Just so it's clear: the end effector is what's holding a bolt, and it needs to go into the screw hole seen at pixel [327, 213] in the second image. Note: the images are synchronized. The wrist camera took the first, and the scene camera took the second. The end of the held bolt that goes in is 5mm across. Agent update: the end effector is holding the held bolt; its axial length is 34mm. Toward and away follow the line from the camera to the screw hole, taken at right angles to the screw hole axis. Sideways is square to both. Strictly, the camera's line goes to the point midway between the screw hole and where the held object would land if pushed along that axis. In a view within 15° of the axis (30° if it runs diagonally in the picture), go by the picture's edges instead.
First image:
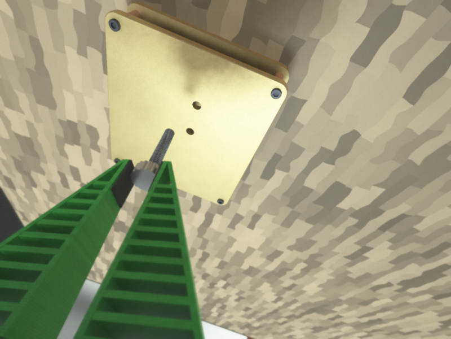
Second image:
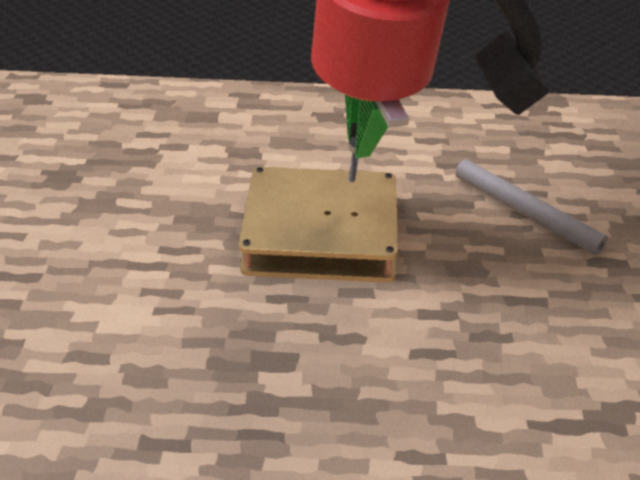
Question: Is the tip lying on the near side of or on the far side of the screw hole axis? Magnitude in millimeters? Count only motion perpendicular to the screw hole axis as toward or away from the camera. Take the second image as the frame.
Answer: 4.8 mm to the far side
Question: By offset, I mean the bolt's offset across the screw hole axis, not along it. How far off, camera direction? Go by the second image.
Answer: 4.8 mm too far from the camera.
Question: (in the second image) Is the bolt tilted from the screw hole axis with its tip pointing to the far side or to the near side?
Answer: far side
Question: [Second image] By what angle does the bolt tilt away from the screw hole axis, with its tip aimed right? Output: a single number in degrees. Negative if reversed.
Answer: -4.3
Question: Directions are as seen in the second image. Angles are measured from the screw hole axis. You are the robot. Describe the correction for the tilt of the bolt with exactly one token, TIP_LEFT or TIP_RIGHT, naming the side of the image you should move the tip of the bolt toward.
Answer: TIP_RIGHT
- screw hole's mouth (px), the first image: (190, 131)
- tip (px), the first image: (169, 132)
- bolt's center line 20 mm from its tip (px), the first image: (157, 157)
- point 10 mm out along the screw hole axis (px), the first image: (184, 141)
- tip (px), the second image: (351, 180)
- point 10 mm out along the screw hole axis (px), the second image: (327, 201)
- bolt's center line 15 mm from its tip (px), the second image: (354, 164)
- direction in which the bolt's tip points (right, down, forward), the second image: [-0.09, 0.67, 0.74]
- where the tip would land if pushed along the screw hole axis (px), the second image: (350, 209)
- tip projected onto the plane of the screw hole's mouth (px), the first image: (187, 107)
